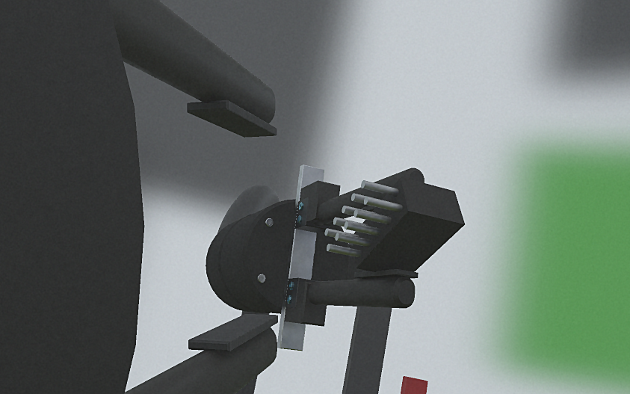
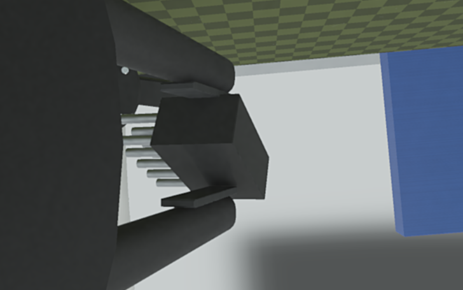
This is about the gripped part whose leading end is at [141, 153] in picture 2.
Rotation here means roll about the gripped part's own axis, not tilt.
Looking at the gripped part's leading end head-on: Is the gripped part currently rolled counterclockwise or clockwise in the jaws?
Counterclockwise
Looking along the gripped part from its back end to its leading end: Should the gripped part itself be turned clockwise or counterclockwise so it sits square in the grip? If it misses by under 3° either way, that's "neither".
Counterclockwise
